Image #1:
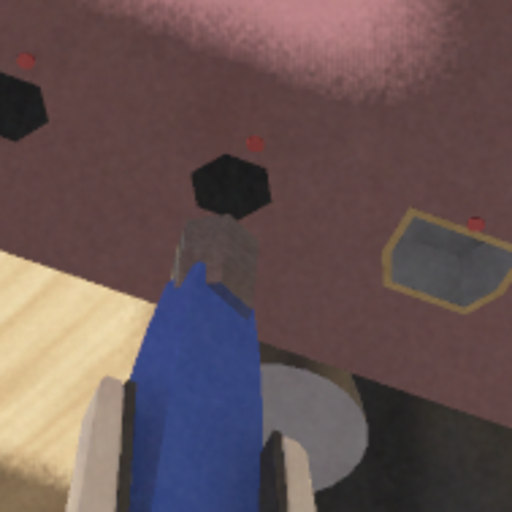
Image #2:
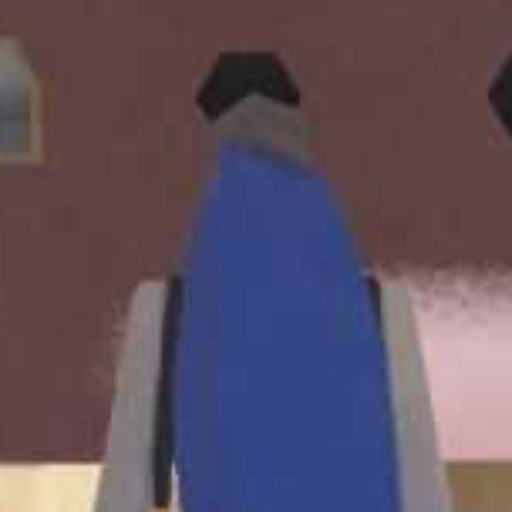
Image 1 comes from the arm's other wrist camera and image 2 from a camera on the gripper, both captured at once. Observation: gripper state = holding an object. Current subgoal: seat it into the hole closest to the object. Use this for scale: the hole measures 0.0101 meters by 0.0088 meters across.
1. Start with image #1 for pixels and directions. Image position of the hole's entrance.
(231, 187)
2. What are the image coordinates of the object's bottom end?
(217, 244)
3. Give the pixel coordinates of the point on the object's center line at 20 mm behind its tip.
(198, 378)
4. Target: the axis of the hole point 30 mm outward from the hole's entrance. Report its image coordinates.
(211, 391)
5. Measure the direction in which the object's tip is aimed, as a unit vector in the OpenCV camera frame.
[0.10, -0.46, 0.88]
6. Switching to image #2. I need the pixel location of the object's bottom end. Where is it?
(259, 140)
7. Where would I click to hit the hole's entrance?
(248, 97)
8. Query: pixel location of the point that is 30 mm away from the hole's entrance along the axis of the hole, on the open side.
(243, 227)
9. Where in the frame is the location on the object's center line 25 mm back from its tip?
(270, 273)
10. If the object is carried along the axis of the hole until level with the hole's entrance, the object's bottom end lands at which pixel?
(260, 101)
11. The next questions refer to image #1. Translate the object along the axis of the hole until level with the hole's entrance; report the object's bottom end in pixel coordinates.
(223, 182)
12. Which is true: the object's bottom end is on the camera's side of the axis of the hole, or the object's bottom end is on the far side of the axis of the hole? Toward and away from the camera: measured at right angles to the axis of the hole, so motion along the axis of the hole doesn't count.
camera's side
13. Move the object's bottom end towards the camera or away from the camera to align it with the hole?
away
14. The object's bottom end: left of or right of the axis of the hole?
left
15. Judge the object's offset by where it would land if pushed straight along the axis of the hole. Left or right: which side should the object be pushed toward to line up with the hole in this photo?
right
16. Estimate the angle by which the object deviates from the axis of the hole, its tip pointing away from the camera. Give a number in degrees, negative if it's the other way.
3
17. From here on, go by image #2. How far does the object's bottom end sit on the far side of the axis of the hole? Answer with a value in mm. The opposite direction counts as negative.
0
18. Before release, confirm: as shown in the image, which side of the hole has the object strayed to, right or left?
Right
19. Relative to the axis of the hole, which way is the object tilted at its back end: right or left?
right
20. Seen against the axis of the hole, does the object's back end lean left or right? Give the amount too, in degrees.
right, 2°
